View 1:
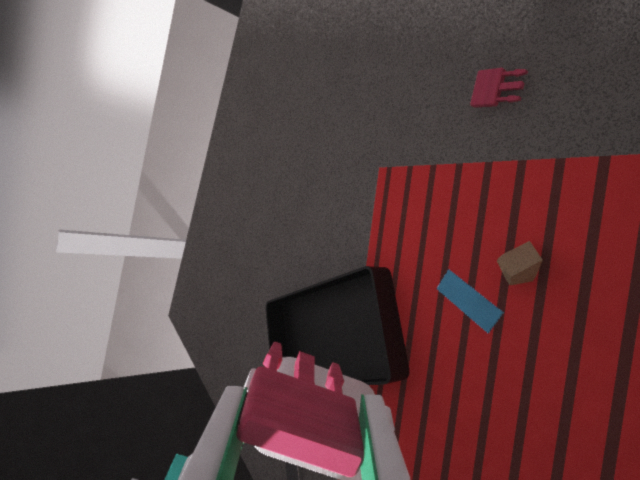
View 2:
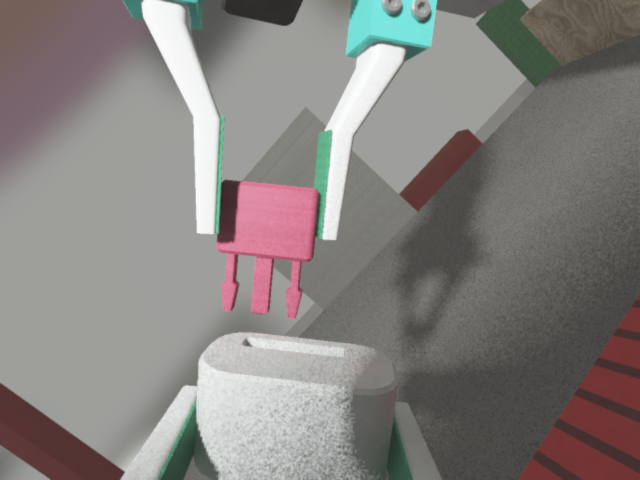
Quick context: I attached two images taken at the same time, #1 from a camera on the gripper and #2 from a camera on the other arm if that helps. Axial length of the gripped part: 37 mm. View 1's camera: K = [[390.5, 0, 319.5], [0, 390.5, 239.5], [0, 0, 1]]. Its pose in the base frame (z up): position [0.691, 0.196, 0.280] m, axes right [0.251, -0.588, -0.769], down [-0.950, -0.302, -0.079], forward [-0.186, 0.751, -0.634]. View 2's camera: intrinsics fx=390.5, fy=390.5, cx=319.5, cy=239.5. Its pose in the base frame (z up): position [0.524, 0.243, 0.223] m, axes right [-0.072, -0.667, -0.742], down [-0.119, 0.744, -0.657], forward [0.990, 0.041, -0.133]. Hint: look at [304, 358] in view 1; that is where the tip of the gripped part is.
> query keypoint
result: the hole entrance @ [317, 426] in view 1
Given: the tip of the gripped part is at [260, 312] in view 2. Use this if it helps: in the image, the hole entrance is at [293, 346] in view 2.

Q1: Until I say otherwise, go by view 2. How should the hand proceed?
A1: Shift the gripped part 9 mm right and 22 mm to the near side. Then slide it straight in.

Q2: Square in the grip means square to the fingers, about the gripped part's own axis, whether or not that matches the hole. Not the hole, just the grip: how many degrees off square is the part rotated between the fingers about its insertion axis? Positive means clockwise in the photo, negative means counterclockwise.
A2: 17.9°

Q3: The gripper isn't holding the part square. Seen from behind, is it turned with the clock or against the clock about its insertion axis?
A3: It's turned with the clock.
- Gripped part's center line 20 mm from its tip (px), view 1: [303, 399]
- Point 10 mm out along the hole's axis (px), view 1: [317, 450]
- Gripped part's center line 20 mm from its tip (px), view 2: [266, 243]
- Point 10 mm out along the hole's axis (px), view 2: [297, 306]
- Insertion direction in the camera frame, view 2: [-0.10, 0.99, 0.14]
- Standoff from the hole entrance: 0 mm
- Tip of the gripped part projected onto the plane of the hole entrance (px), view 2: [260, 313]
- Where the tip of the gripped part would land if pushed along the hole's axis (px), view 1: [304, 358]

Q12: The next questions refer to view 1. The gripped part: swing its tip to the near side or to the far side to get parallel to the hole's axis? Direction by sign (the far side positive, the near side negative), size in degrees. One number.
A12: -1.2

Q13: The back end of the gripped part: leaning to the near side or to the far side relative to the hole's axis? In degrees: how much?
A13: 1.2 degrees to the near side
